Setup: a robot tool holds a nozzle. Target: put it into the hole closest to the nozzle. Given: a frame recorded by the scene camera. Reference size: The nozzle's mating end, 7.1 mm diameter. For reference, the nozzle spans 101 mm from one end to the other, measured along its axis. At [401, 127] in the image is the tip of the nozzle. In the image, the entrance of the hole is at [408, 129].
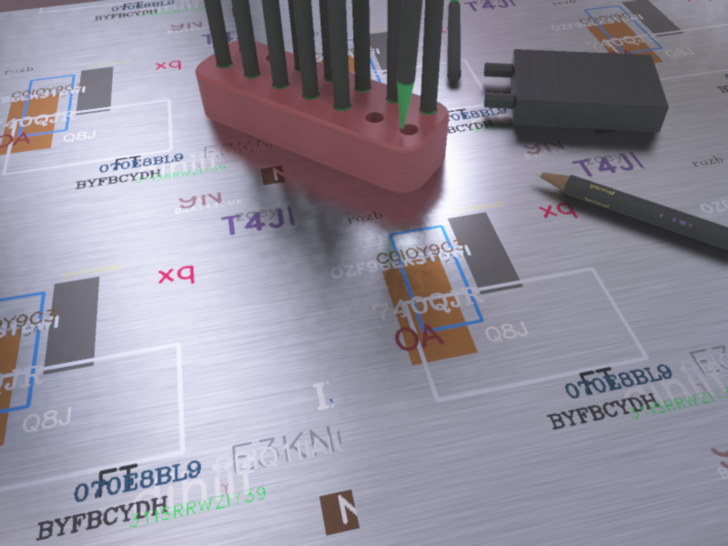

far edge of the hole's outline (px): [408, 123]
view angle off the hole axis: 54°
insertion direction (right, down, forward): [0.02, 0.68, 0.74]
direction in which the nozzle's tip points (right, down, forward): [-0.03, 0.67, 0.74]
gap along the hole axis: 2.8 mm
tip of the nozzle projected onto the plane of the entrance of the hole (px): [401, 133]
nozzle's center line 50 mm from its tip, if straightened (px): [404, 13]
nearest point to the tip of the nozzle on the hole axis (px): [409, 124]
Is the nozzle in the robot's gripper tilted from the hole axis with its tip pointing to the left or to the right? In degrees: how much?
left, 3°
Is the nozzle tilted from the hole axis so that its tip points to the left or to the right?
left
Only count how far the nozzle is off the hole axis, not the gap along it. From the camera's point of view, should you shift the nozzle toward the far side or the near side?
The far side
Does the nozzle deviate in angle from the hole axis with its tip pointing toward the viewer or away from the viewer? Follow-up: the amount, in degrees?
away, 1°
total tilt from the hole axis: 3°
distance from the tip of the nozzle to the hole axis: 4.0 mm
